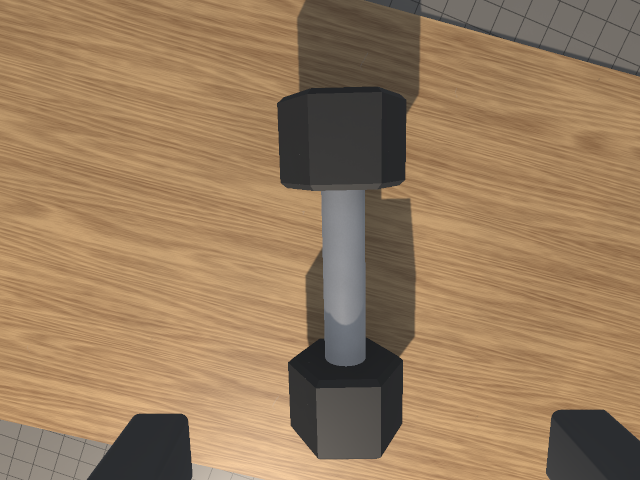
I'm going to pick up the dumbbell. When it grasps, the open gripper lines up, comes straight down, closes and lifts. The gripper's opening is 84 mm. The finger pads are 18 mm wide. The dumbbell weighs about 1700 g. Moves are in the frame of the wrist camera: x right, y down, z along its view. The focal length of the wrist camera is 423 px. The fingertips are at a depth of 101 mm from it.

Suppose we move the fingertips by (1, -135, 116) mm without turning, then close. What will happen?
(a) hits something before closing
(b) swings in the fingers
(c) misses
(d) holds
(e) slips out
c

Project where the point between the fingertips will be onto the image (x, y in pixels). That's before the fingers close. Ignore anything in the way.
(344, 70)

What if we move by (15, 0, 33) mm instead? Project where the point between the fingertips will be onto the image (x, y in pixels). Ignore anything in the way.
(402, 392)

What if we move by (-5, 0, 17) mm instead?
(342, 412)
